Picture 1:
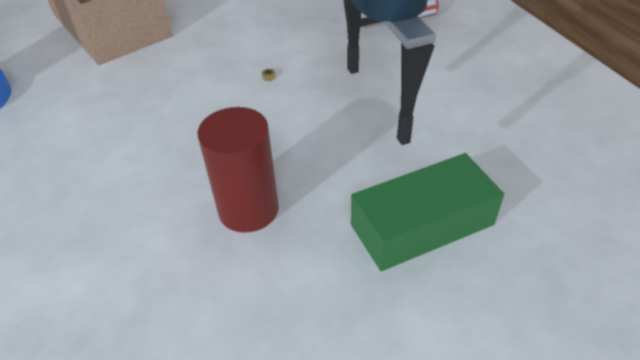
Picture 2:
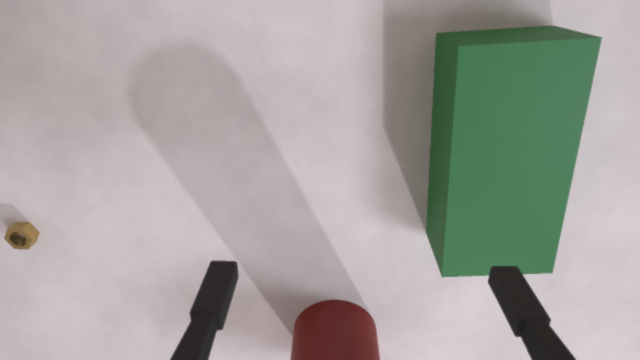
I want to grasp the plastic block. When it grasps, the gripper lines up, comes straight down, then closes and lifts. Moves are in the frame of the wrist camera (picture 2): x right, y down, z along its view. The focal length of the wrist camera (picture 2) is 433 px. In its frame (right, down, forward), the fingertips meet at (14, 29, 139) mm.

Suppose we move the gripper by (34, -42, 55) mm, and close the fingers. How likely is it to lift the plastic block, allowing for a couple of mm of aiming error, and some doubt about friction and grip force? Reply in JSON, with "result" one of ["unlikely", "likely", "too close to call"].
{"result": "unlikely"}
